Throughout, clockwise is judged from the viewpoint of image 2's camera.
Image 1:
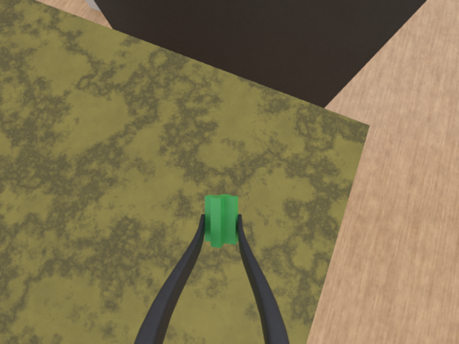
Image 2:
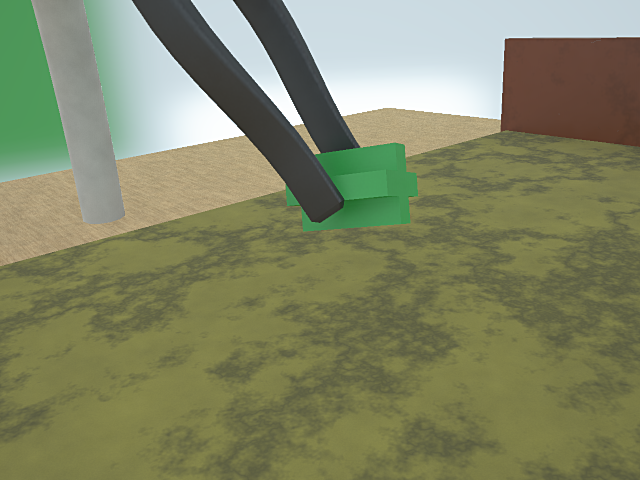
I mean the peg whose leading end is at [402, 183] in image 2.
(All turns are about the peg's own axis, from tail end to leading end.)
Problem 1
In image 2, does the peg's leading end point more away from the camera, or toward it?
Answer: Toward
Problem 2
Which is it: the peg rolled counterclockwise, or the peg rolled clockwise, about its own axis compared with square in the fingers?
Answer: Clockwise
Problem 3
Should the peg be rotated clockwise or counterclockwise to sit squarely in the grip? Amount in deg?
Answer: Counterclockwise, 16°
